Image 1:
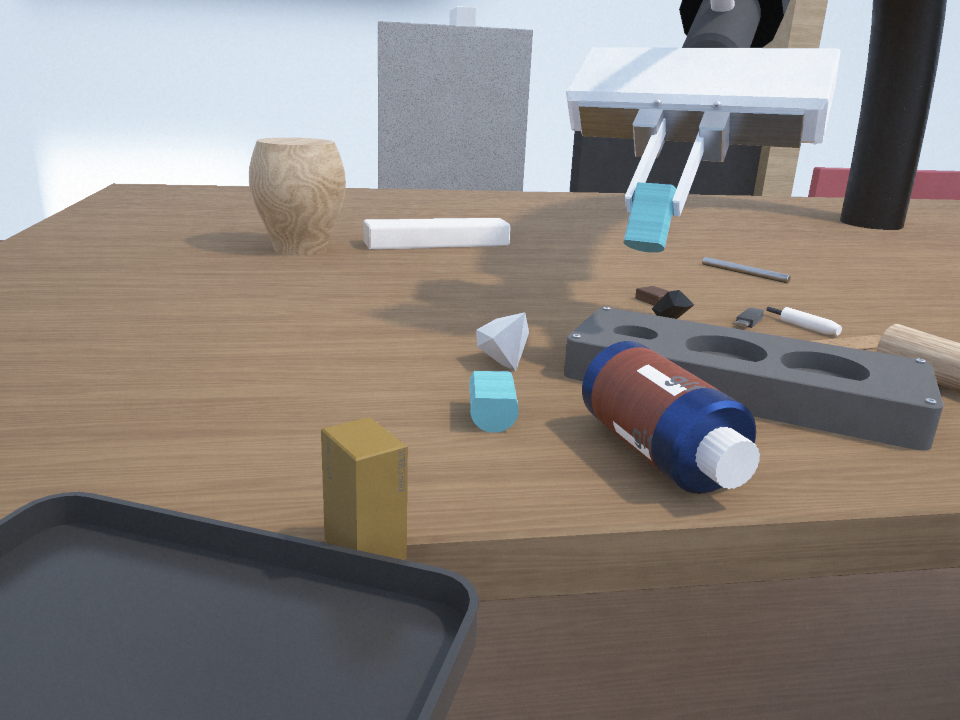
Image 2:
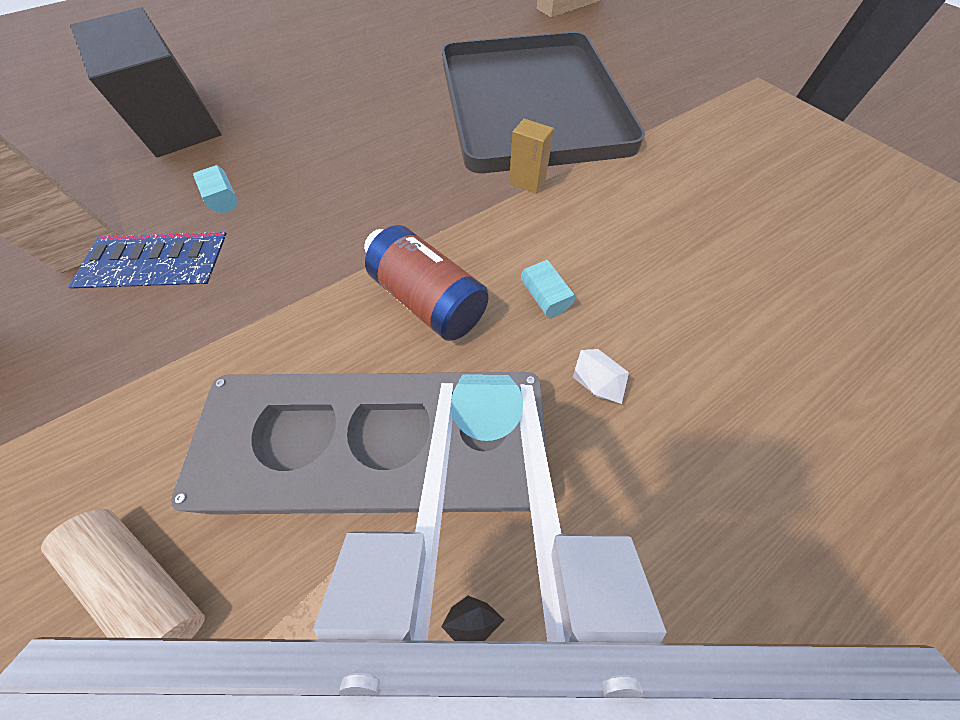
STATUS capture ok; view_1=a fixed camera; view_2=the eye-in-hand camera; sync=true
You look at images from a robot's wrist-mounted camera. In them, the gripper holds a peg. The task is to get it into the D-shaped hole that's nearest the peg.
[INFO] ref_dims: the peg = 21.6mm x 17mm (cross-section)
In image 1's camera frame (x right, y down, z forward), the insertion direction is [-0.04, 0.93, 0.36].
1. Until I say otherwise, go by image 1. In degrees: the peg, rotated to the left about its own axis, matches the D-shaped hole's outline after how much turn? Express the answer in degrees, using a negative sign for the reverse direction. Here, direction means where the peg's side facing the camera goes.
-2
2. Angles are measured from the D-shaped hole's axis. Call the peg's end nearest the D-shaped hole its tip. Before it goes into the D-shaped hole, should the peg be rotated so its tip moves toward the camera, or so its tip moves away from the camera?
It should be rotated so its tip moves away from the camera.
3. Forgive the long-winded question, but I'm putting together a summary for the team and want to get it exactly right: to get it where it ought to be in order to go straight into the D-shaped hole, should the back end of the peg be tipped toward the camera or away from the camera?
Toward
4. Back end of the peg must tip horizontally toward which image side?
Left
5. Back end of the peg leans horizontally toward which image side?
Right
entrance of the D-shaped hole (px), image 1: [635, 332]
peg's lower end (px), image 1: [643, 245]
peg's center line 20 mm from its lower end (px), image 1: [651, 209]
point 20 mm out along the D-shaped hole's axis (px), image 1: [639, 297]
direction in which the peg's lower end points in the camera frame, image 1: [-0.24, 0.96, -0.12]
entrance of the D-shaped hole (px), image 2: [483, 427]
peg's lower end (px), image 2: [485, 390]
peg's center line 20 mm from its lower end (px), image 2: [486, 398]
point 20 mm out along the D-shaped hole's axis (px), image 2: [483, 414]
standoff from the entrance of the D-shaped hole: 48.4 mm
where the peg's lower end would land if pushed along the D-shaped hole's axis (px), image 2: [485, 426]
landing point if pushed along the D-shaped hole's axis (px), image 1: [633, 332]
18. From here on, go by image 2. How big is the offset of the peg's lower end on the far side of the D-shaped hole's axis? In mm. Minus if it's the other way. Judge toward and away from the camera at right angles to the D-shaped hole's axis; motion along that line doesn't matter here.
+0.2
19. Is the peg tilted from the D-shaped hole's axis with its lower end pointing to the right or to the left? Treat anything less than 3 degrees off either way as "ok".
ok
